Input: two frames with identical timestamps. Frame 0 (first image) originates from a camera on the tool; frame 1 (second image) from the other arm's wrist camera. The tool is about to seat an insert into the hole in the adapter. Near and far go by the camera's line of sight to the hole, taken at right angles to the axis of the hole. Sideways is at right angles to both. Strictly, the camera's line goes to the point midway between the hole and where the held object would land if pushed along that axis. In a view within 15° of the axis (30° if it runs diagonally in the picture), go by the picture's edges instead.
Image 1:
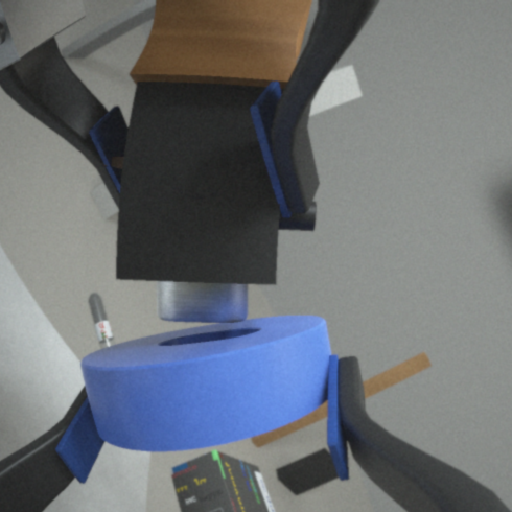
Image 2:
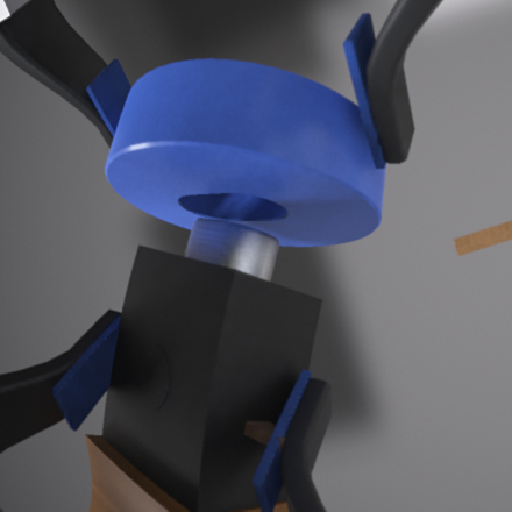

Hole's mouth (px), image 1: [208, 336]
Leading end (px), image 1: [202, 318]
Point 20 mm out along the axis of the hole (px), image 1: [196, 257]
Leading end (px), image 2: [236, 229]
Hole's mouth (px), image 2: [231, 208]
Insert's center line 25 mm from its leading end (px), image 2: [209, 339]
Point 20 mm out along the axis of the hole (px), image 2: [219, 297]
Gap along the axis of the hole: 4.6 mm
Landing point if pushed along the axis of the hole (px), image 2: [239, 210]
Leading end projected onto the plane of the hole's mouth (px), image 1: [205, 336]
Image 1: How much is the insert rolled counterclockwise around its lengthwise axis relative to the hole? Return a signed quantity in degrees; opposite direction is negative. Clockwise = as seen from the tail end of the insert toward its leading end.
12.9
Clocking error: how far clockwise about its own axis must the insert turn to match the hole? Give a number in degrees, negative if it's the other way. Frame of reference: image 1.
12.9
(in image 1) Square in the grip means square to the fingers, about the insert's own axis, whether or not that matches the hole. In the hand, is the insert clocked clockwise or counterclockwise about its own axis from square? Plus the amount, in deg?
24.8 degrees counterclockwise
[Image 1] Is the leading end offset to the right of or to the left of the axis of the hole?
Left
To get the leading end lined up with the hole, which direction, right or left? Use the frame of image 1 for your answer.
Right
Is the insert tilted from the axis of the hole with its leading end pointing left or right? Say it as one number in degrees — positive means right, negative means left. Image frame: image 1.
-9.0
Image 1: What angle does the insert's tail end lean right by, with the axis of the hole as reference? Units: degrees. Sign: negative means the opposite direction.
9.0
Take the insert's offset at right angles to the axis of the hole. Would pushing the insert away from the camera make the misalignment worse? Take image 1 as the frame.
Yes
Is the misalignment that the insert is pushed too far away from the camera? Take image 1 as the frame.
Yes
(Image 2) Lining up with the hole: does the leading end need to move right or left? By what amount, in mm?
2.0 mm left
